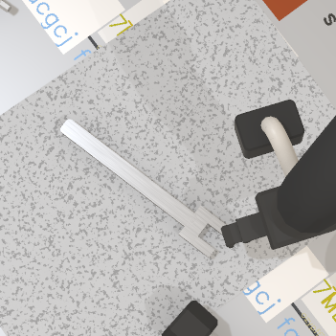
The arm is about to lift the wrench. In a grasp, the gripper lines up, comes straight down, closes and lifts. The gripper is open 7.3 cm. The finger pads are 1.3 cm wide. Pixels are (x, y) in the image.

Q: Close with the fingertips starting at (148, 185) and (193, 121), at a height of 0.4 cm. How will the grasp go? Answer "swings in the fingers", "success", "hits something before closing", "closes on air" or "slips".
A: hits something before closing
